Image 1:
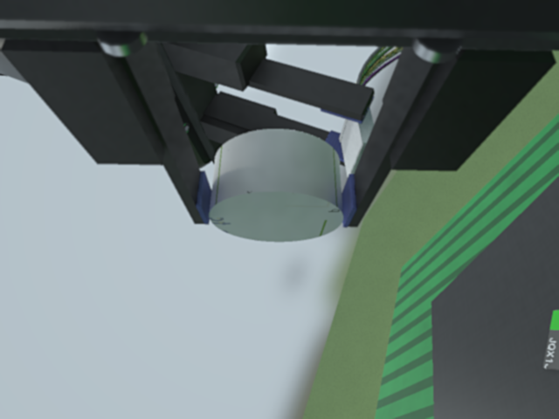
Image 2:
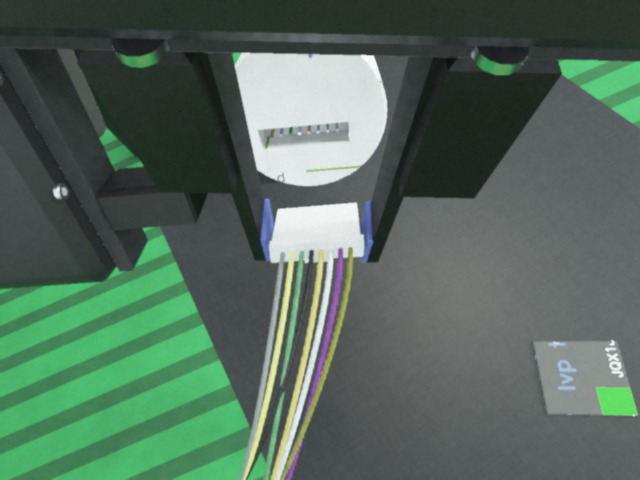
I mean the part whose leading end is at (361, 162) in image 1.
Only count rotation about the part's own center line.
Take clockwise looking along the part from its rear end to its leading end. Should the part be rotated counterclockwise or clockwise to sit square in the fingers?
Clockwise
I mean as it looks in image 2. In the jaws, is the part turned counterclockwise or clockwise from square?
Counterclockwise
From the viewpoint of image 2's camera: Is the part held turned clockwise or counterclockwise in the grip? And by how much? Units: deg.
7° counterclockwise
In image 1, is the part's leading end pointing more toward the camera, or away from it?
Toward
